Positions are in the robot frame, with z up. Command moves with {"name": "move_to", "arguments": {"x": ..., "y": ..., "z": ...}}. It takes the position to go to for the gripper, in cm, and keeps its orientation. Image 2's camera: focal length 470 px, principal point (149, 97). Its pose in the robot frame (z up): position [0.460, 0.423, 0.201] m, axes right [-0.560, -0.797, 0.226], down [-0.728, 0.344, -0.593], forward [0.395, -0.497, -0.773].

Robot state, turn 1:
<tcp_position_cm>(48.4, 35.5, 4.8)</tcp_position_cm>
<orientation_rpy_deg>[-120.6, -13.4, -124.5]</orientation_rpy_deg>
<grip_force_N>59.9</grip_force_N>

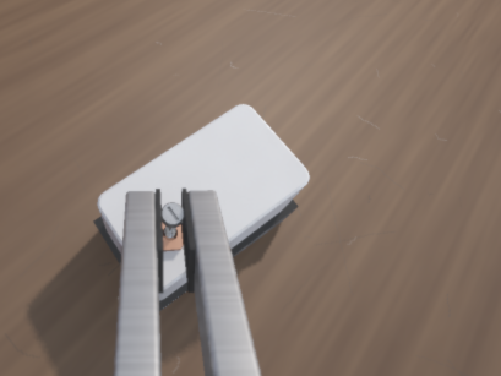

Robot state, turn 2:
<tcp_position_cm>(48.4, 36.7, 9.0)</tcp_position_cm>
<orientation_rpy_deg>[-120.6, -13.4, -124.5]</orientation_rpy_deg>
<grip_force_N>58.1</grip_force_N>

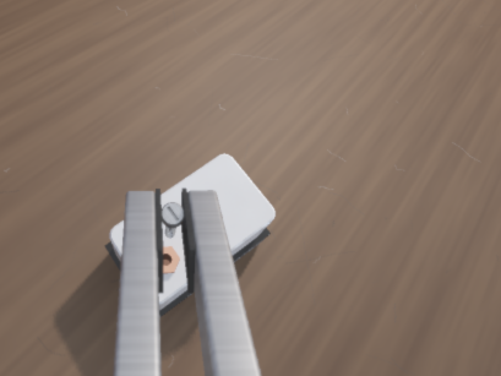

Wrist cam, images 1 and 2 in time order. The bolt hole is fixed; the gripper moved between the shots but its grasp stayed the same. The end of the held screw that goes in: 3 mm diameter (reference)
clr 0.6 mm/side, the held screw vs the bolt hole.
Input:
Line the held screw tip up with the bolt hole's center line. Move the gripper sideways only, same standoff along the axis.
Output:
{"name": "move_to", "arguments": {"x": 48.4, "y": 36.7, "z": 9.0}}
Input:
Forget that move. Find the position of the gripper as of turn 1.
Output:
(48.4, 35.5, 4.8)
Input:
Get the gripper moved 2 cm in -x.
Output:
{"name": "move_to", "arguments": {"x": 46.4, "y": 36.7, "z": 9.0}}
